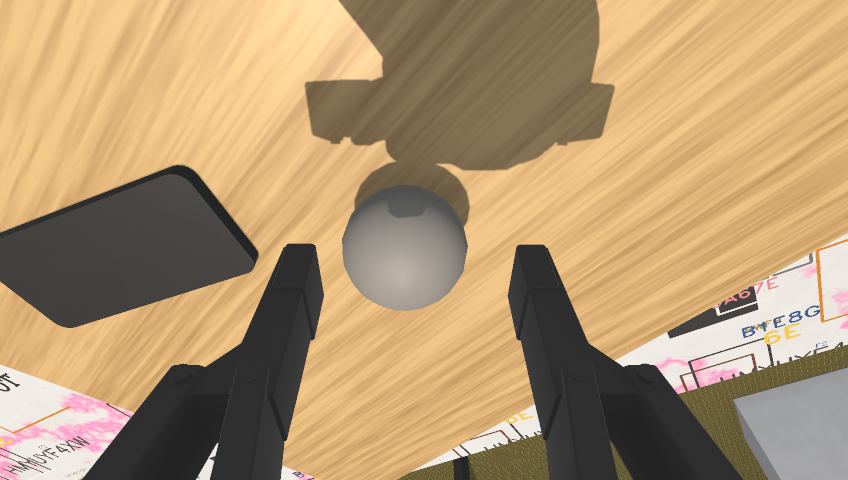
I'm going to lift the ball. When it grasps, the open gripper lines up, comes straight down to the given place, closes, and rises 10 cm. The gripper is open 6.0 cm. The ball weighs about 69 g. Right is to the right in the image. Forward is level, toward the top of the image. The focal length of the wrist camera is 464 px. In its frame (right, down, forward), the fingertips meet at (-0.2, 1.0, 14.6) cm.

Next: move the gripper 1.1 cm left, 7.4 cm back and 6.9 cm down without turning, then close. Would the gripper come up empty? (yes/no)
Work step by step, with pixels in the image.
Open fingertips: (341, 286) and (454, 286)
Their height above the table: 2.7 cm
Way in: clear.
The fingers overlap it by 2.7 cm from their tips.
They only catch its edge, so the first finger pushes it aside.
Answer: yes

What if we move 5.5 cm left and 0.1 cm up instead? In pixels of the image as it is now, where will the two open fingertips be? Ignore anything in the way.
(143, 274) and (336, 275)

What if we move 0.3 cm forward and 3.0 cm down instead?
(332, 208) and (499, 209)

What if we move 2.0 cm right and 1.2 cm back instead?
(386, 297) and (568, 298)

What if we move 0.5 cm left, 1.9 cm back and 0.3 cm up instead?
(312, 318) and (492, 318)
